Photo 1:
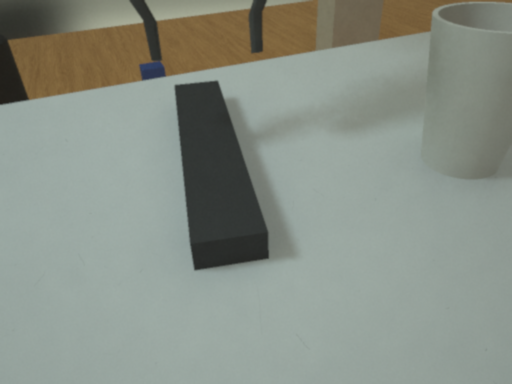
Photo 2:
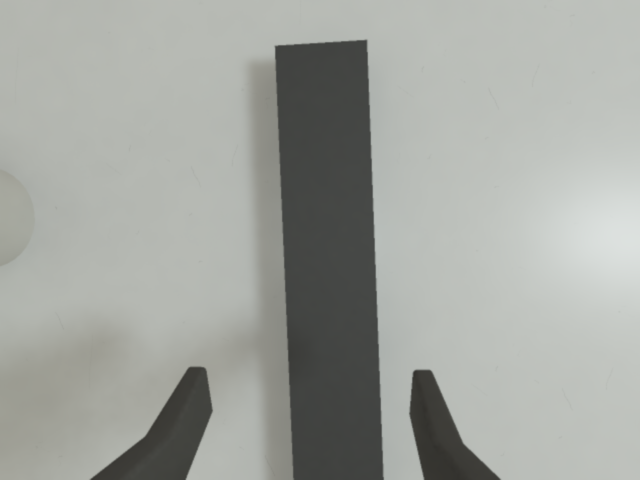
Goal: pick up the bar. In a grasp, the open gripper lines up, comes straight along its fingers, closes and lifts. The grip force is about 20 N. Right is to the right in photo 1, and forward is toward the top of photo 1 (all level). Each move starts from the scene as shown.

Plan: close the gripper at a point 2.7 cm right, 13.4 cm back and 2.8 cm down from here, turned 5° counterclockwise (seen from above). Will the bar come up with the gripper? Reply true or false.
false

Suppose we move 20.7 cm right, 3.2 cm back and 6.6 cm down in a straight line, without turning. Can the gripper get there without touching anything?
No.

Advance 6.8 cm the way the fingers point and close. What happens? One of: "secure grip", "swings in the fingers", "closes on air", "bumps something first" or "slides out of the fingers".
secure grip

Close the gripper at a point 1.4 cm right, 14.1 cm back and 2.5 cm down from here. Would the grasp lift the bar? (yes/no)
no

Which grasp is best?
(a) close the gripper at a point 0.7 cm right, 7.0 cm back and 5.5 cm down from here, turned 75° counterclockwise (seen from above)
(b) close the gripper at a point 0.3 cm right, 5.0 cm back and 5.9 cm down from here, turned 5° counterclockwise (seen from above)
(b)

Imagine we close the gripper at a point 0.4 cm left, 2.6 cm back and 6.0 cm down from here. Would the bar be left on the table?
No

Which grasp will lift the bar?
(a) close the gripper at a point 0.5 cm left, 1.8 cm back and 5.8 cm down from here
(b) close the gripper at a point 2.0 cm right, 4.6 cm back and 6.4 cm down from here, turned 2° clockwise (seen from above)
(a)

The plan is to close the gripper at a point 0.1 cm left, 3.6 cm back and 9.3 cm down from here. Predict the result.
A finger hits the table on the way in.

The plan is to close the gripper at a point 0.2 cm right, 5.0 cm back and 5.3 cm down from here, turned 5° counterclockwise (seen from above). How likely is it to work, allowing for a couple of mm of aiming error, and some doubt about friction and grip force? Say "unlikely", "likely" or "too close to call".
too close to call
